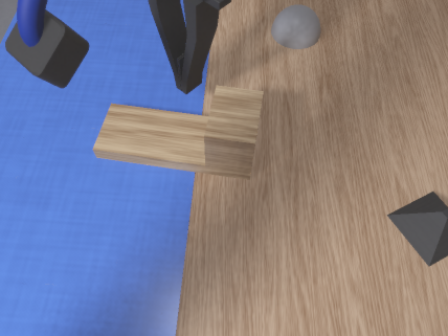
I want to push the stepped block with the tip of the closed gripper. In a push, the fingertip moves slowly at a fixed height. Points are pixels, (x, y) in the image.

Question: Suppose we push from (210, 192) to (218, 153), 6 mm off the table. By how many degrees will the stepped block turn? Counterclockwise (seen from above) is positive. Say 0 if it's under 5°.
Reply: 21
